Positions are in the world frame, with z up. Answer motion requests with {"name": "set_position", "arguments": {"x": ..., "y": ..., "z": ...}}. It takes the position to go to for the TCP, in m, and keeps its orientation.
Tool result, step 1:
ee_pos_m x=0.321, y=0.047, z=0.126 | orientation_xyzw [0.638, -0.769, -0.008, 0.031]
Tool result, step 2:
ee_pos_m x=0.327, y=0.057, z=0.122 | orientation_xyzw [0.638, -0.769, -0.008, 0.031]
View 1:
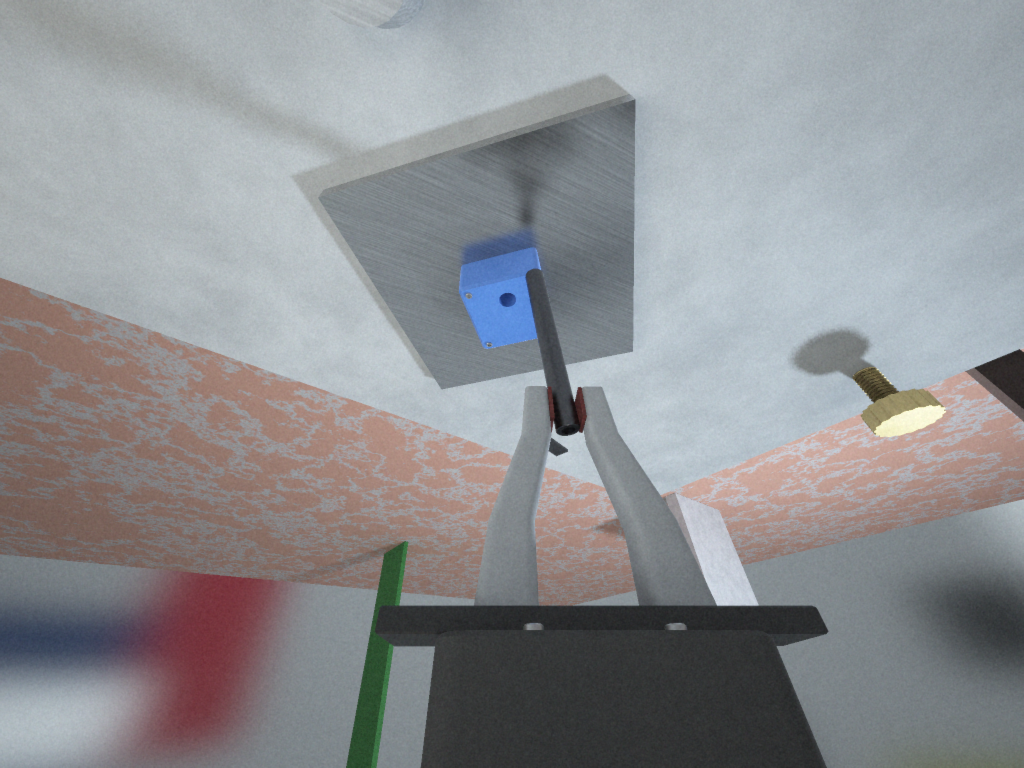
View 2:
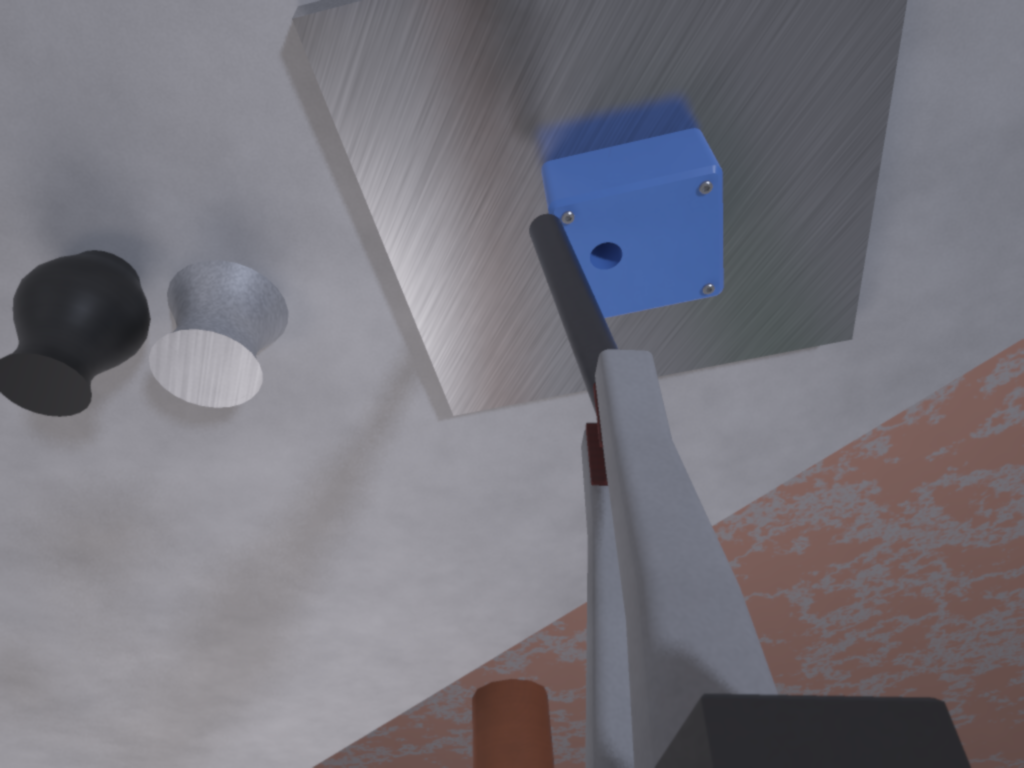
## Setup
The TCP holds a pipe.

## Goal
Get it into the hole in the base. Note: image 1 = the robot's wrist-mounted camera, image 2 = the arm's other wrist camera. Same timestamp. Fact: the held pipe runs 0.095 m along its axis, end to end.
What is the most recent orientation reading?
[0.638, -0.769, -0.008, 0.031]
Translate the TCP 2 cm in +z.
{"name": "set_position", "arguments": {"x": 0.327, "y": 0.057, "z": 0.142}}
